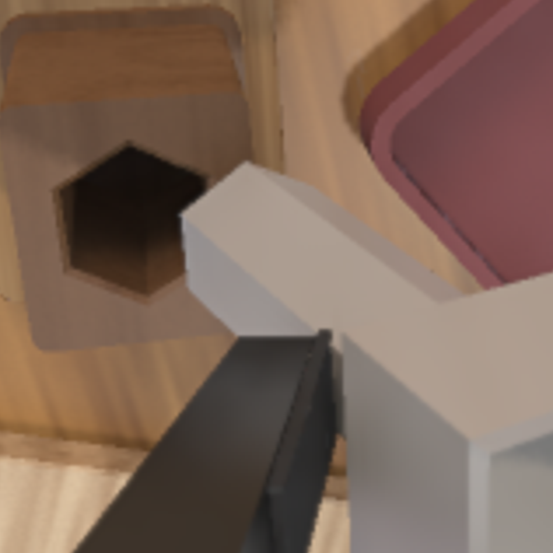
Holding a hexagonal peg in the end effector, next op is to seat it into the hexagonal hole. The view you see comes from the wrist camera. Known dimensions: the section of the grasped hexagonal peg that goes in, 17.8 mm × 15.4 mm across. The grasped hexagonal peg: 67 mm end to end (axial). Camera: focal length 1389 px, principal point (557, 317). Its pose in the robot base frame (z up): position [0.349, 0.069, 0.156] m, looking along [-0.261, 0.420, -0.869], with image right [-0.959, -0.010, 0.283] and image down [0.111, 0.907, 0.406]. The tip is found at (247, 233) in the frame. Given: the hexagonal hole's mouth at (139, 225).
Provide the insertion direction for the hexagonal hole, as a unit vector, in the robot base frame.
[0.00, 0.00, -1.00]
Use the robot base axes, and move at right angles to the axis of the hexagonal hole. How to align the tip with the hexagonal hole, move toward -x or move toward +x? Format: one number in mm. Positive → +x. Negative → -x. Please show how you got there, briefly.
Move to the right ≈ -11.4 mm, along [-1.00, -0.04, 0.00]
Move further from the camera ≈ -1.3 mm, along [-0.04, 1.00, 0.00]
x: -11.4 × -1.0 + -1.3 × -0.04 = 11.5 mm
=> 11.5
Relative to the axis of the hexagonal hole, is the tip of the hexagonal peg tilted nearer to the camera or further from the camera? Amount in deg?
nearer, 4°
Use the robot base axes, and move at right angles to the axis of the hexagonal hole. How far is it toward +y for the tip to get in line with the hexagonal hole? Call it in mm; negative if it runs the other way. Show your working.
Move to the right ≈ -11.4 mm, along [-1.00, -0.04, 0.00]
Move further from the camera ≈ -1.3 mm, along [-0.04, 1.00, 0.00]
y: -11.4 × -0.04 + -1.3 × 1.0 = -0.8 mm
=> -0.8
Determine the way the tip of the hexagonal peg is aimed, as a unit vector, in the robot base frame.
[0.33, -0.05, -0.94]
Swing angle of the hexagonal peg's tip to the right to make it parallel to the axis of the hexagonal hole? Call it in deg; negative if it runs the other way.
19
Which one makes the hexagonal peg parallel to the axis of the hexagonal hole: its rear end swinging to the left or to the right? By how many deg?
left, 19°
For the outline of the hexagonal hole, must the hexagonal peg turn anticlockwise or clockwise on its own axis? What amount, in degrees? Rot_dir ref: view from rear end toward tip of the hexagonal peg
0°
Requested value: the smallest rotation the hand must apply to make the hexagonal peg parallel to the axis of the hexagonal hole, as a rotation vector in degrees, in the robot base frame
[3, 19, 0]
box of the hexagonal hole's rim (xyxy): [60, 151, 214, 296]
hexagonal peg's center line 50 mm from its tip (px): (492, 436)
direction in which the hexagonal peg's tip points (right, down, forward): [-0.58, -0.39, 0.71]
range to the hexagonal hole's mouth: 16.2 cm
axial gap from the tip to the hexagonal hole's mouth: 3.6 mm
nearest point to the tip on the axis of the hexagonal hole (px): (140, 236)
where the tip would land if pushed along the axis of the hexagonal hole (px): (244, 222)
